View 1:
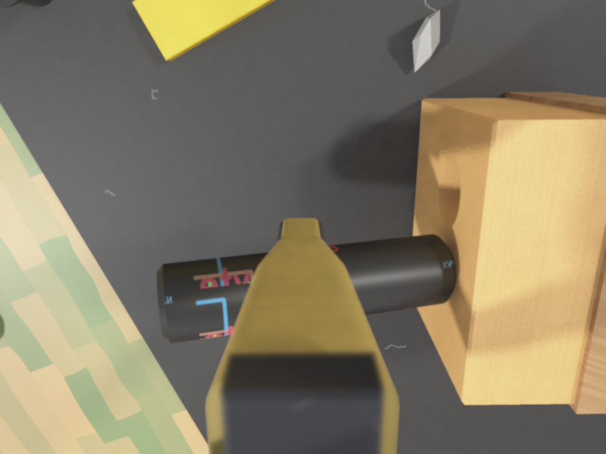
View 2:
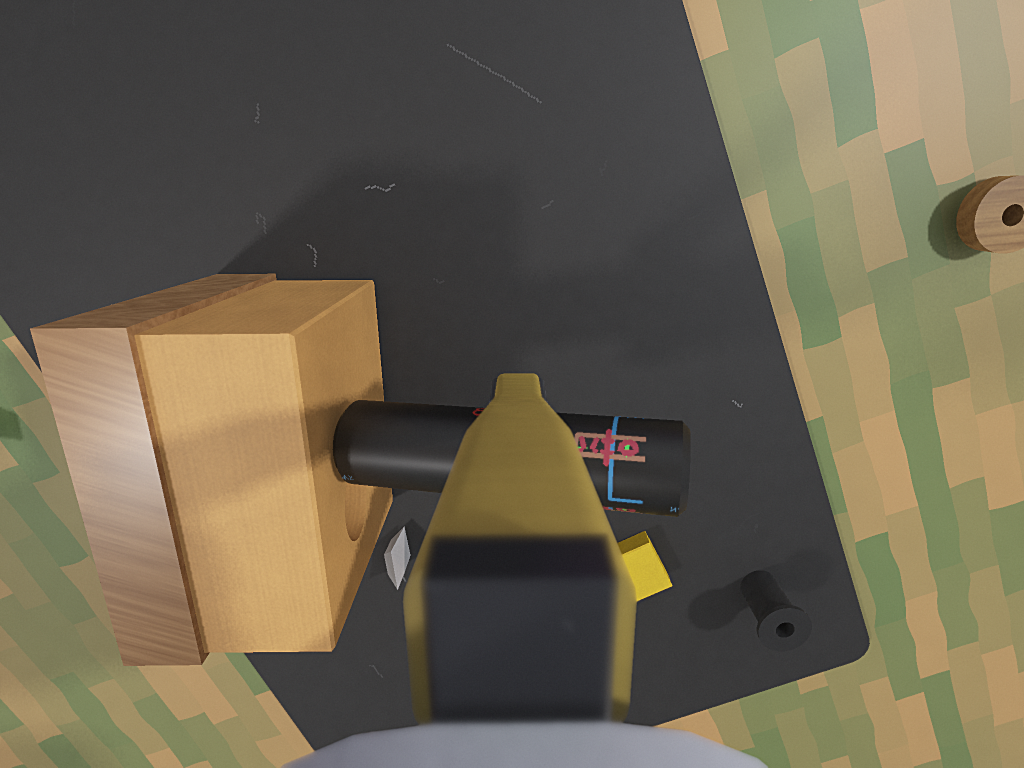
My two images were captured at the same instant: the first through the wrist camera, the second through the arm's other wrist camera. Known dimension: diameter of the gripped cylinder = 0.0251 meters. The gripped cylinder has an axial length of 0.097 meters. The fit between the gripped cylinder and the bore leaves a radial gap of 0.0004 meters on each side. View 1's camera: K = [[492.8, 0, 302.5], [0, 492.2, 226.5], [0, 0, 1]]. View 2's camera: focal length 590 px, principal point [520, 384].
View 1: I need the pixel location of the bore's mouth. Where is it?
[448, 191]
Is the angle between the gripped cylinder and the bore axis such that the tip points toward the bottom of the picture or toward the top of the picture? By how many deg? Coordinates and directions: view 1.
up, 5 degrees
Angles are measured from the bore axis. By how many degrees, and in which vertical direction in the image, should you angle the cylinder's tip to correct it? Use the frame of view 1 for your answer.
5° down
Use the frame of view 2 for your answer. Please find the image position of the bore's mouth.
[356, 500]
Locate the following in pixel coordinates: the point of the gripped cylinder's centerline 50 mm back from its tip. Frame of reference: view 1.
[305, 285]
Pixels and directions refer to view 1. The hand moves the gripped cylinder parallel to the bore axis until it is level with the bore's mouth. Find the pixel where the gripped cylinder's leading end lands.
[450, 268]
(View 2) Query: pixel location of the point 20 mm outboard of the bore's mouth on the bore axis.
[417, 500]
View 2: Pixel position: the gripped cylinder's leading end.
[351, 441]
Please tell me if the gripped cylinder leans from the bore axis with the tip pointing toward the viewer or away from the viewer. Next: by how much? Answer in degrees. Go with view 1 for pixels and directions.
away, 13 degrees
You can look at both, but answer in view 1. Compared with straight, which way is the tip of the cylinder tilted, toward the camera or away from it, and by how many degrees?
Away from the camera, 13°
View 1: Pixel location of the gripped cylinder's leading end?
[440, 268]
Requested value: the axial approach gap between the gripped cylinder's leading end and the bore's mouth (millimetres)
3.6 mm
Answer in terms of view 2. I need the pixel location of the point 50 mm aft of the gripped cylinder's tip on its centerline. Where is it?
[513, 454]
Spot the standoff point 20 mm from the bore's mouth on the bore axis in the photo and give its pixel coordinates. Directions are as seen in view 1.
[393, 191]
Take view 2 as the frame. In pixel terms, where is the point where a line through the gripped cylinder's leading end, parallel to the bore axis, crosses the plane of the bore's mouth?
[339, 441]
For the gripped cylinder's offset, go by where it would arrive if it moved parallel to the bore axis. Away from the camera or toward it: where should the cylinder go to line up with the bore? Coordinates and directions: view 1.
Away from it
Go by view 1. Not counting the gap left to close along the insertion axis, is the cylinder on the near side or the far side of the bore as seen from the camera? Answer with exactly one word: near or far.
near
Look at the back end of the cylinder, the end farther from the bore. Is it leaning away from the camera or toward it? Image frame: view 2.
Toward it
